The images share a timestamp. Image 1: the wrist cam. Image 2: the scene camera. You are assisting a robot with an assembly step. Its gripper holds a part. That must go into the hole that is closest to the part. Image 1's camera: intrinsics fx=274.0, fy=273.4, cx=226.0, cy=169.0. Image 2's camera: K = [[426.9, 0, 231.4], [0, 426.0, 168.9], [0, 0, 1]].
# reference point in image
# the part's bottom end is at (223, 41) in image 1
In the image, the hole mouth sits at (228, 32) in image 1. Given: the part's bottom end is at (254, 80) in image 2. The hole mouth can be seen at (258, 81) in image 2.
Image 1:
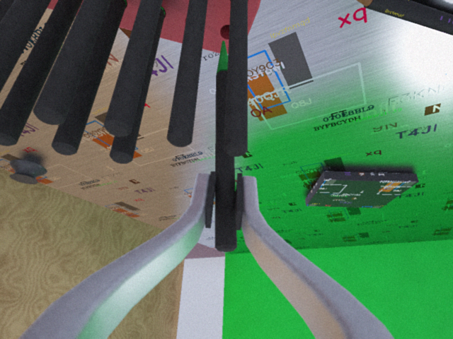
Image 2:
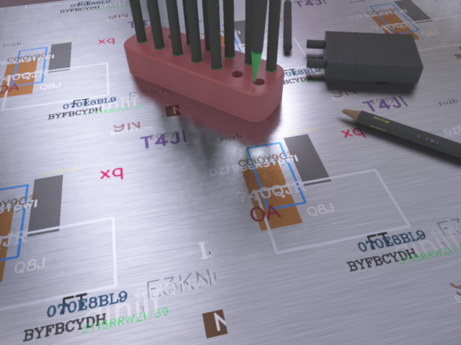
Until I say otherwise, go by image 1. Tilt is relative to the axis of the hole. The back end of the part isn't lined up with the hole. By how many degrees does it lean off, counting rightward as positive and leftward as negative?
+3°

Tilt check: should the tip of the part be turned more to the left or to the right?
right

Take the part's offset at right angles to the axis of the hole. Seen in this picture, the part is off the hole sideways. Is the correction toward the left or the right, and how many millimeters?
Toward the right, 2.1 mm

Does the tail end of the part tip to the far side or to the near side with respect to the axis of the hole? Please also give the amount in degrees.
0°

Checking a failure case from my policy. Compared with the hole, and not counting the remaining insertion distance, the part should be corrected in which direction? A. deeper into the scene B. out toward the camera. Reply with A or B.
B

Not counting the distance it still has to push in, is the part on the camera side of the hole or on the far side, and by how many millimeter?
On the far side, 3.4 mm.

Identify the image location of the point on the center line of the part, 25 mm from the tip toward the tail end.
(223, 78)

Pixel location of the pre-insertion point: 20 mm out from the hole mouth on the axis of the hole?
(226, 61)

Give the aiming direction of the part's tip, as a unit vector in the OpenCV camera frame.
[-0.01, -0.89, 0.46]

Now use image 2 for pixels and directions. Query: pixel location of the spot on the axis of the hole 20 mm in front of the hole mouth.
(259, 55)

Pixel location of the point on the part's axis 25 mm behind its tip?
(257, 47)

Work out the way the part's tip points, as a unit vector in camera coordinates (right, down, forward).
[-0.03, 0.67, 0.74]

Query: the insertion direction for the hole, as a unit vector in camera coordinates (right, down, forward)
[0.02, 0.68, 0.74]

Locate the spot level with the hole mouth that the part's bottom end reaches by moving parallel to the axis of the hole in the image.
(254, 84)

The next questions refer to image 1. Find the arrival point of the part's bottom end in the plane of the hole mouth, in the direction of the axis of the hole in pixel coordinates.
(223, 38)

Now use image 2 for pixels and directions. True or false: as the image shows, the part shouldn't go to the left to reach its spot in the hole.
True

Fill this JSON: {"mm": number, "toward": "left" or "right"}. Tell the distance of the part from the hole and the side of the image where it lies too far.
{"mm": 2.9, "toward": "left"}

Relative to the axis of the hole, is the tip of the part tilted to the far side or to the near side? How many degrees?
1° to the far side
